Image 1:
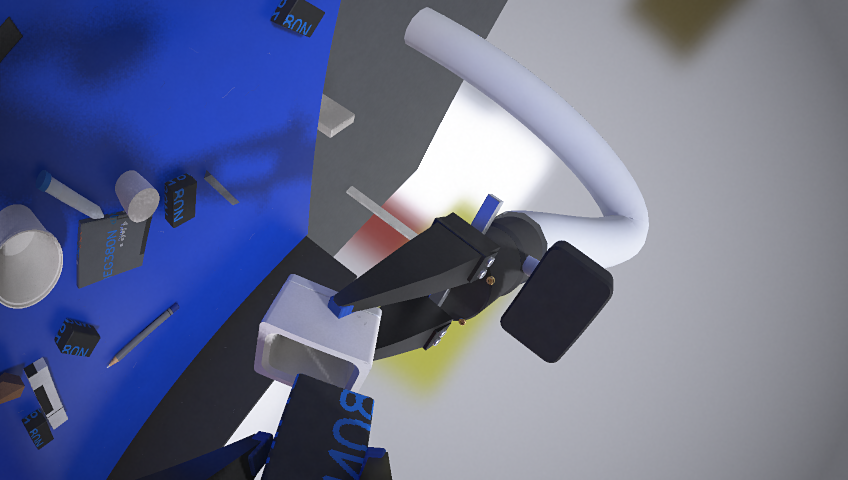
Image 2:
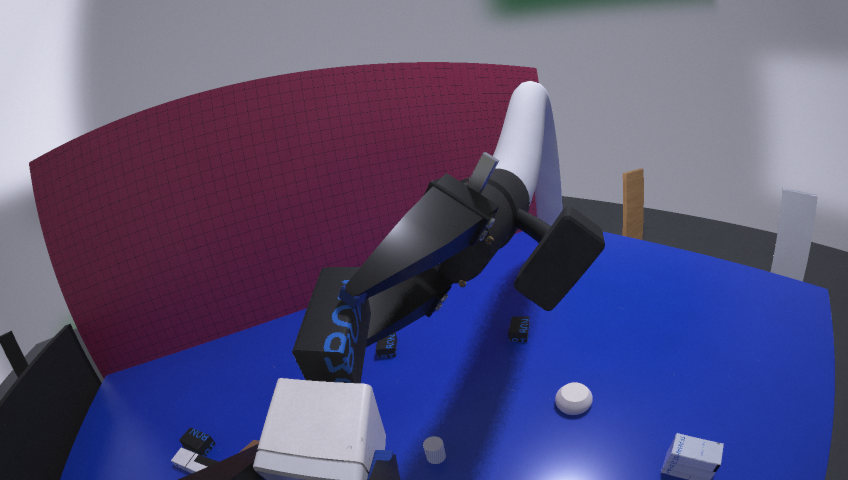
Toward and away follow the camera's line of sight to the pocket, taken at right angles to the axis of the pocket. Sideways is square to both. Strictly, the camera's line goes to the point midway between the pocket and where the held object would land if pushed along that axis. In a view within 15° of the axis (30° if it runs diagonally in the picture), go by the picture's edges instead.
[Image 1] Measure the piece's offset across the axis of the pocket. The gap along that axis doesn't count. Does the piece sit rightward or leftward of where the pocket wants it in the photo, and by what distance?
Rightward, 10.7 mm
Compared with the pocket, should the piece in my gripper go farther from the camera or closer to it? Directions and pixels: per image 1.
It should go closer to the camera.
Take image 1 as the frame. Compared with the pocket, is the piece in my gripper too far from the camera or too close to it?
It's too far from the camera.
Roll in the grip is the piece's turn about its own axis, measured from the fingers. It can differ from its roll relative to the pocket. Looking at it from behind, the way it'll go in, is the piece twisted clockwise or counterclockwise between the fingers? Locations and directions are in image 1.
clockwise
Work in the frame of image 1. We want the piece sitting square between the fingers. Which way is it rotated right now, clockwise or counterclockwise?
Right now it's rotated clockwise, by 24°.
